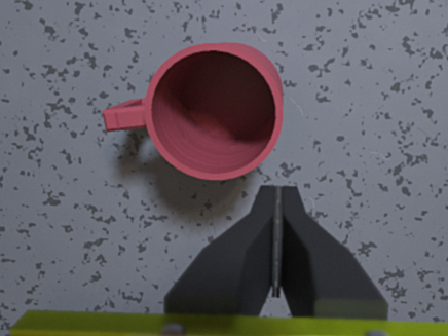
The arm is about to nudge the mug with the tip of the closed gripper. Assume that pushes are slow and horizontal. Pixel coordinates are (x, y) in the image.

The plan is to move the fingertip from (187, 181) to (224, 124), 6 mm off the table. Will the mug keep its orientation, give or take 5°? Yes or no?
No
